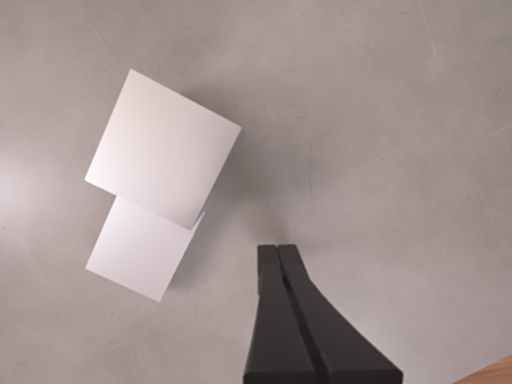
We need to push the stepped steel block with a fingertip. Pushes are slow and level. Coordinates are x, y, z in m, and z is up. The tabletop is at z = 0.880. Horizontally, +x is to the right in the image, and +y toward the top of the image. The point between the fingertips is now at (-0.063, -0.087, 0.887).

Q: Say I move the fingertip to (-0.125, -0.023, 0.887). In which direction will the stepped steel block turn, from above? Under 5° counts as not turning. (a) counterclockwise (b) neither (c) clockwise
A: a

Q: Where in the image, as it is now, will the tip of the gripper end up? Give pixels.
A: (142, 118)

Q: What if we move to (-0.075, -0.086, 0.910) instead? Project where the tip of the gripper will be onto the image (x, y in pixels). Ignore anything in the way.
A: (252, 271)

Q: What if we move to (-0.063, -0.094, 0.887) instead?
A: (276, 266)

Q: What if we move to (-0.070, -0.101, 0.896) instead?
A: (262, 287)

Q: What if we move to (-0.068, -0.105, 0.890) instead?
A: (267, 289)
